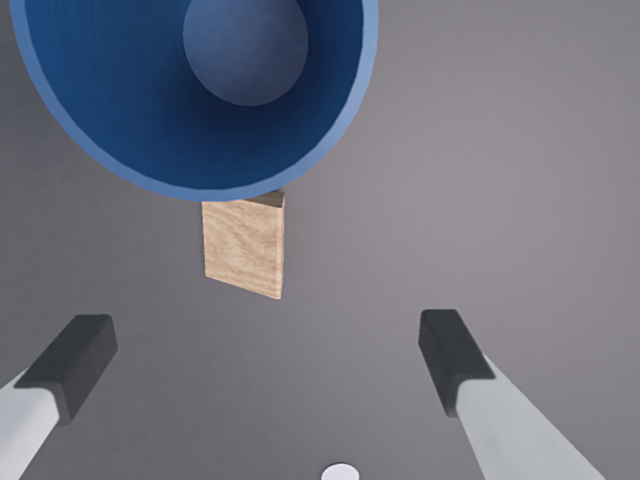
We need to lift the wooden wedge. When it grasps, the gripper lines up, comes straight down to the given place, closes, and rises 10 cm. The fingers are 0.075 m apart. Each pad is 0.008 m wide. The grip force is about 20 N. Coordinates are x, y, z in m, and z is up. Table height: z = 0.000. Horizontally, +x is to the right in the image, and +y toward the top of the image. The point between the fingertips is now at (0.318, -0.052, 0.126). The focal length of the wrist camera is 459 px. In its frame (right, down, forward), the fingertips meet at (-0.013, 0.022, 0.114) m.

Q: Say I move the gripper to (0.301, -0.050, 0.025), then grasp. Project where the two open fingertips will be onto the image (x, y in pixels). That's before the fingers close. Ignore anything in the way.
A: (164, 203) and (331, 201)

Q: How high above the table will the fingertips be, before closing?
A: 0.025 m

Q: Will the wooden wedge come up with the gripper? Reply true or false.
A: false

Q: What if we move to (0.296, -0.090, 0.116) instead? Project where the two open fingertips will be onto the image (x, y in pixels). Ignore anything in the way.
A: (77, 425) and (329, 420)

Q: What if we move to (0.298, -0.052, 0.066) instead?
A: (123, 242) and (328, 240)

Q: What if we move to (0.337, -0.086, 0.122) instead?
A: (208, 426) and (472, 420)

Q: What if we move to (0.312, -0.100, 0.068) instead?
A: (175, 356) and (361, 352)

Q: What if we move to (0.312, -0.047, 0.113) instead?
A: (107, 289) and (386, 285)

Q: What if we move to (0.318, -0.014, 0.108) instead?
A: (117, 164) and (415, 161)

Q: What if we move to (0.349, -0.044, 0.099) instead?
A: (252, 258) and (502, 254)
